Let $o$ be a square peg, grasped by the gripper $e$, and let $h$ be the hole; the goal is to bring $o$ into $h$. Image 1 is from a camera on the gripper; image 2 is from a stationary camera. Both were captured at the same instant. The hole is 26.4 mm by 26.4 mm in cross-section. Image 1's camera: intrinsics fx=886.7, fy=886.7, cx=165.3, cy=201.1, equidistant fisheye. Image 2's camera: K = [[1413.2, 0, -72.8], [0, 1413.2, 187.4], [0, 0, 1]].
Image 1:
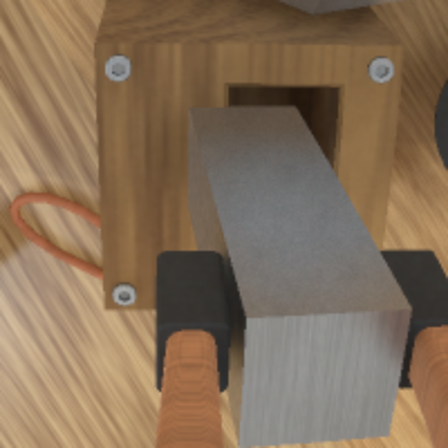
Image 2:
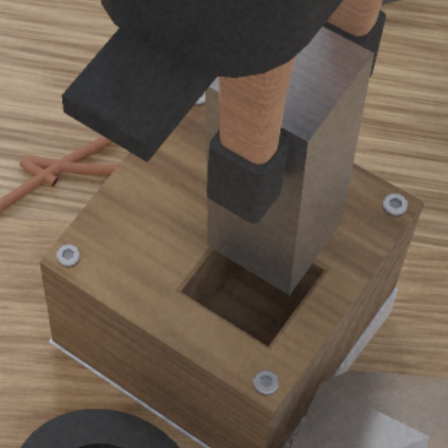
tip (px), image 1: x=240, y=156
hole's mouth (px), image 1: x=282, y=140
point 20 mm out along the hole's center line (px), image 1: x=293, y=175
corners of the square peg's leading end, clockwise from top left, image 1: x=188, y=107, x=295, y=105, x=289, y=201, x=187, y=205
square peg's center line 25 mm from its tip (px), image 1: x=258, y=204
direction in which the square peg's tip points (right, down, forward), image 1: [-0.07, -0.44, 0.89]
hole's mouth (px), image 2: x=252, y=279
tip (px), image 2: x=274, y=234
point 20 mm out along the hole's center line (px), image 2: x=257, y=244
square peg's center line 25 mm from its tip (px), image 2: x=278, y=192
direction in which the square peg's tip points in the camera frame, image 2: [0.18, 0.43, 0.88]
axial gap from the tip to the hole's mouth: 8 mm
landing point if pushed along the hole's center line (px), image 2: x=272, y=247
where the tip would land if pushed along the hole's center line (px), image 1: x=238, y=143
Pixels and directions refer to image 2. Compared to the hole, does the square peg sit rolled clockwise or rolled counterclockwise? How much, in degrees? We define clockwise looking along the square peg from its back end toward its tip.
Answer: 0°
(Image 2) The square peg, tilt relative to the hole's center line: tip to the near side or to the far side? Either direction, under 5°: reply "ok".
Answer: ok
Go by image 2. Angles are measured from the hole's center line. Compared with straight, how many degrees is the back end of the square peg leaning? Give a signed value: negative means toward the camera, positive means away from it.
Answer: -4°
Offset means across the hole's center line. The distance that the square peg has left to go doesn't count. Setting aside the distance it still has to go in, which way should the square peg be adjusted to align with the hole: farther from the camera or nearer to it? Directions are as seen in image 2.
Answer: Nearer
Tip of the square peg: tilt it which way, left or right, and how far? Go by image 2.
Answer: 2° to the left
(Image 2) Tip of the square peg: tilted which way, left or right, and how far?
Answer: 2° to the right
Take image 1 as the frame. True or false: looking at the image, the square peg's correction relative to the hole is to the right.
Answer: True
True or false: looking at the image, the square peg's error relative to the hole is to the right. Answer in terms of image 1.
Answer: False
